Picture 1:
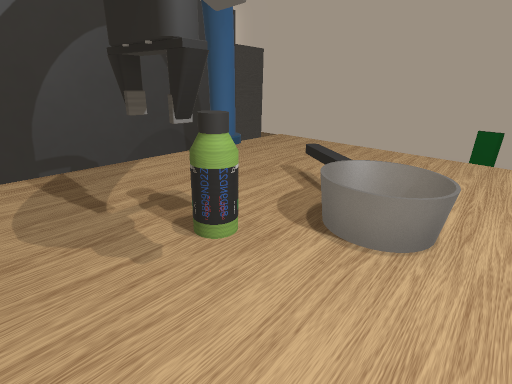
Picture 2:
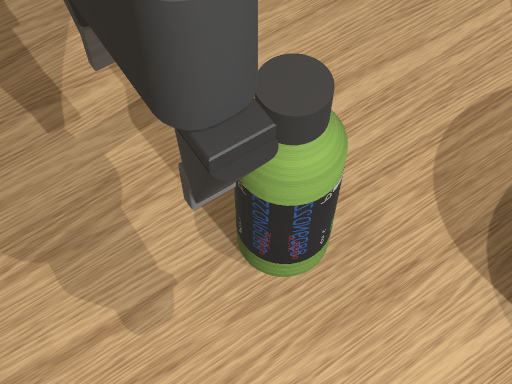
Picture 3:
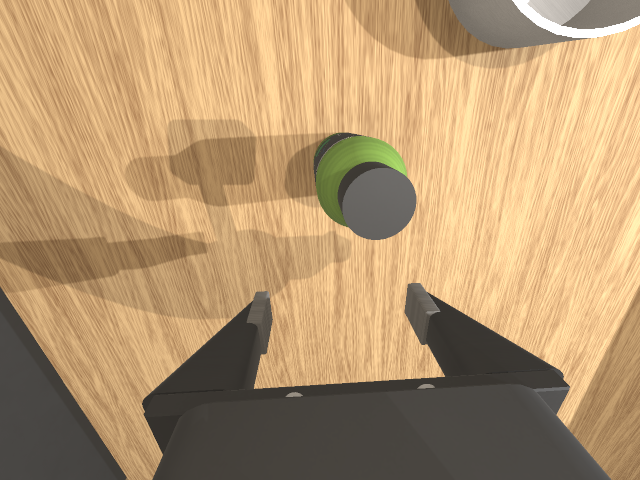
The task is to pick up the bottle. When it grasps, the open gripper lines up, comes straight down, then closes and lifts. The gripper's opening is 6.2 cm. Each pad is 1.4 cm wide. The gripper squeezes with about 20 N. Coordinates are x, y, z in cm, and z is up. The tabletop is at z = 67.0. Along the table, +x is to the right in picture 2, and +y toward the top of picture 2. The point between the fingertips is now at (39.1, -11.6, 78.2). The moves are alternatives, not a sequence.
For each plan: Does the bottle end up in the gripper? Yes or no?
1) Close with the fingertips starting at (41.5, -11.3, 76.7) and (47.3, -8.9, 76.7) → Yes
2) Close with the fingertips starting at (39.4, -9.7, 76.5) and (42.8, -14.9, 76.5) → No
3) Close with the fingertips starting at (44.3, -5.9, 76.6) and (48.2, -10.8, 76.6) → No
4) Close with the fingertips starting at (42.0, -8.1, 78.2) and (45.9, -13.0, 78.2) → Yes
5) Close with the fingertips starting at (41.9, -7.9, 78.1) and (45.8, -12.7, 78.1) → Yes
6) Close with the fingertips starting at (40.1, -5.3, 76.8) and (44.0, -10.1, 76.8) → No
